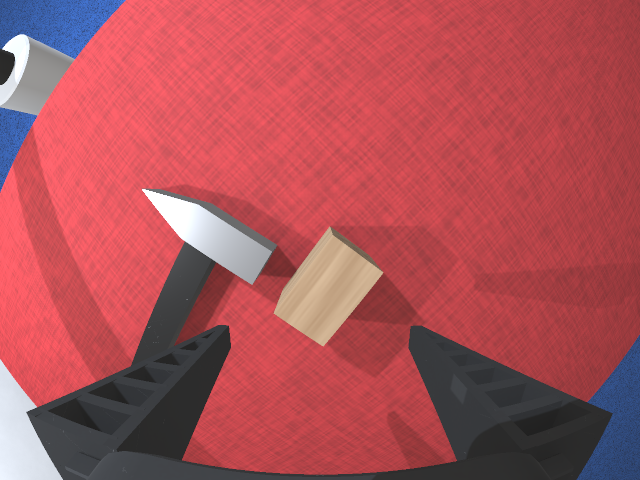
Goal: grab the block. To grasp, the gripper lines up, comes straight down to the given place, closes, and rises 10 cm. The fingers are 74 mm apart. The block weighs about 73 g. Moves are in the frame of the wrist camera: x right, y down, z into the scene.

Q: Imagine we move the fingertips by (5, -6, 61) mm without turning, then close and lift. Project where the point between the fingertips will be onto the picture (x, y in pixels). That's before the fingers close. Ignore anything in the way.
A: (327, 297)

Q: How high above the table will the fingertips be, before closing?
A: 56 mm

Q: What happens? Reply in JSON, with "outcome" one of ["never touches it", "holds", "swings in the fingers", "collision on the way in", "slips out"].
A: {"outcome": "never touches it"}

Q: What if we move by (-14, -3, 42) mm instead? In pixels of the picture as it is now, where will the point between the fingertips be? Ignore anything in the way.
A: (294, 308)

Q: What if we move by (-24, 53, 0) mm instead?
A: (267, 443)

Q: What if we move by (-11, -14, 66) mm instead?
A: (301, 282)

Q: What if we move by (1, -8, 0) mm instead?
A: (321, 321)

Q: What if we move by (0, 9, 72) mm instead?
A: (319, 316)

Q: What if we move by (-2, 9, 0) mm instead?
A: (314, 359)

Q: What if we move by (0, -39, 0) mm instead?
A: (319, 243)

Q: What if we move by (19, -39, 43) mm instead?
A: (355, 242)
